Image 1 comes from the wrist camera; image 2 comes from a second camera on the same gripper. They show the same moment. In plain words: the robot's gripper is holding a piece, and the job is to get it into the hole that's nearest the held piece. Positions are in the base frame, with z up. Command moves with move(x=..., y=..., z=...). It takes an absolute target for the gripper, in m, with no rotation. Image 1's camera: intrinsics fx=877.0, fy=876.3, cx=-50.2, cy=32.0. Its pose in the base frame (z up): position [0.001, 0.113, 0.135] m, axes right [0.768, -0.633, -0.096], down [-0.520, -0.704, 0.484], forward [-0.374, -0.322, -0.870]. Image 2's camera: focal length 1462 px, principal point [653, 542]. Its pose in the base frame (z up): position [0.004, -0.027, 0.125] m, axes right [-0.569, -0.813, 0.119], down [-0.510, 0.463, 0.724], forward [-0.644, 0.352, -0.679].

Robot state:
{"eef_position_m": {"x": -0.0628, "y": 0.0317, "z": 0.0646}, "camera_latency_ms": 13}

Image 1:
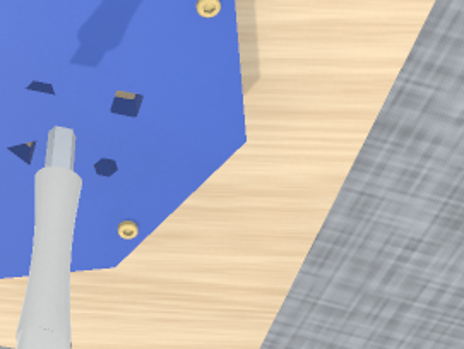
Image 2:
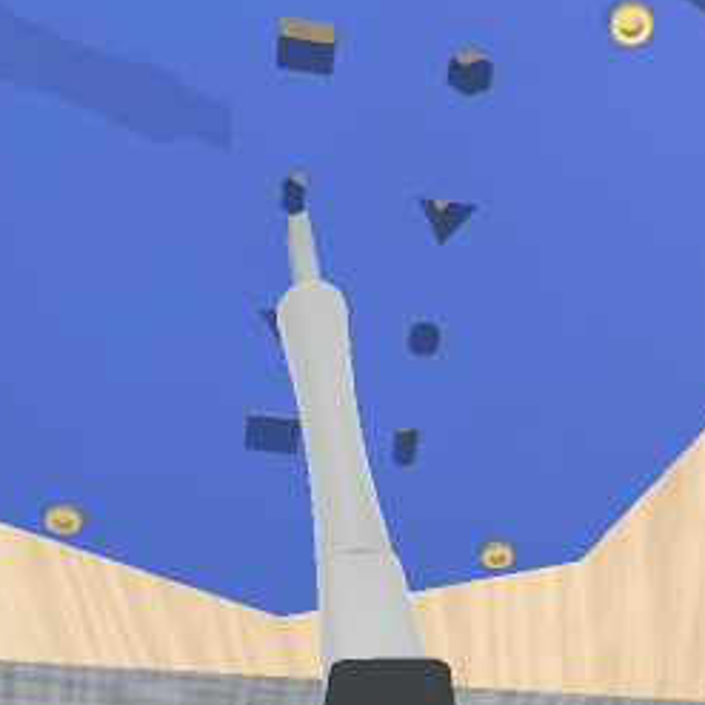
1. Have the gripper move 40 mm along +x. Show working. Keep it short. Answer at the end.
Now at {"x": -0.0628, "y": 0.0317, "z": 0.0646}
Move by {"x": 0.0400, "y": 0.0000, "z": 0.0000}
x: -0.0628 + 0.0400 = -0.0228
y: 0.0317 + 0.0000 = 0.0317
z: 0.0646 + 0.0000 = 0.0646
Answer: move(x=-0.0228, y=0.0317, z=0.0646)
